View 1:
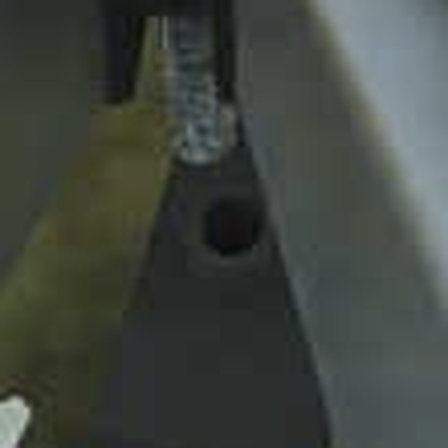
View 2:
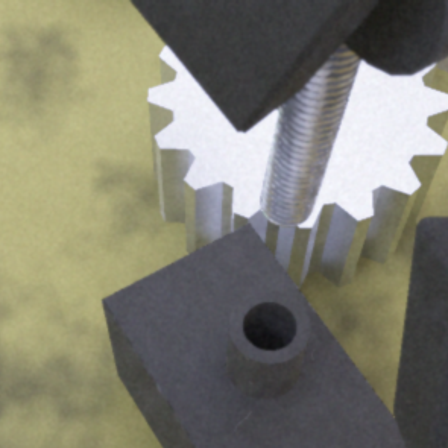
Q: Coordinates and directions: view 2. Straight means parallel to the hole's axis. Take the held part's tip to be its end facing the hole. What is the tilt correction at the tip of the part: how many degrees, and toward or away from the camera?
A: 3° toward the camera
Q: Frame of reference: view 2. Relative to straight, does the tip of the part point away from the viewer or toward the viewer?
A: away
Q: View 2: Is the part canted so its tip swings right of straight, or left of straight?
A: Left
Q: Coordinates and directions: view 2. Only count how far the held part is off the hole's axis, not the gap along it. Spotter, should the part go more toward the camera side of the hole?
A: Yes
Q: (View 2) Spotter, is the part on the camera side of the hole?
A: No
